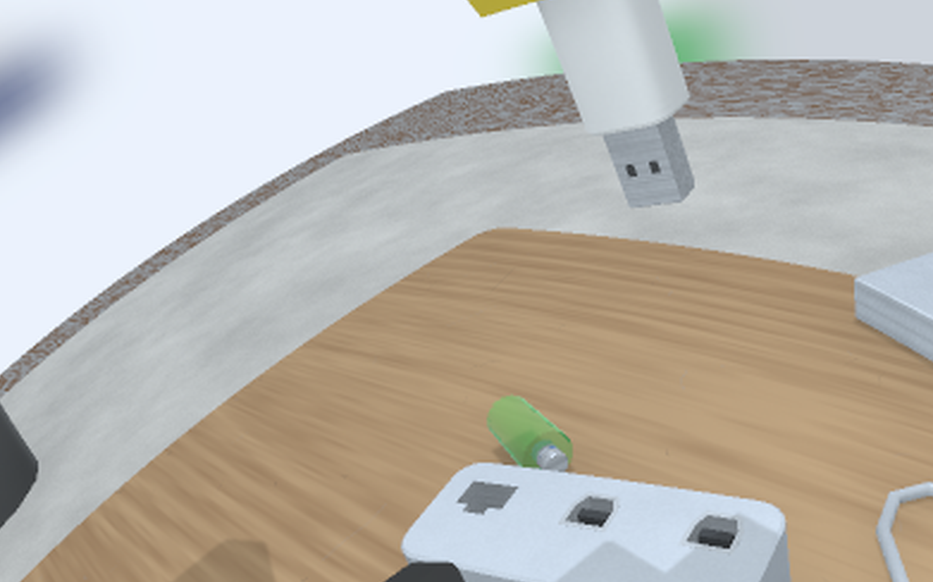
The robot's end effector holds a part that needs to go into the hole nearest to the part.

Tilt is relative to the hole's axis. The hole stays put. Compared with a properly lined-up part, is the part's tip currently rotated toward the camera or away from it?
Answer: The tip is rotated 2° away from the camera.

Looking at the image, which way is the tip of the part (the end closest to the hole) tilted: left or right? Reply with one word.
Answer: right

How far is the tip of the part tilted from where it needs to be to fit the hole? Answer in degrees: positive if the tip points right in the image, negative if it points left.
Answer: +8°

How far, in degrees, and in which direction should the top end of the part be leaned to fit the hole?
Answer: 8° to the right

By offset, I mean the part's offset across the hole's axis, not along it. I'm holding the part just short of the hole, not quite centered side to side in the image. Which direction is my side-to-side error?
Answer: Rightward.

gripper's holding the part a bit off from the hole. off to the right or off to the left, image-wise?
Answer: to the right

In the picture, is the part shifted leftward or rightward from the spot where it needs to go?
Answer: It's shifted rightward.
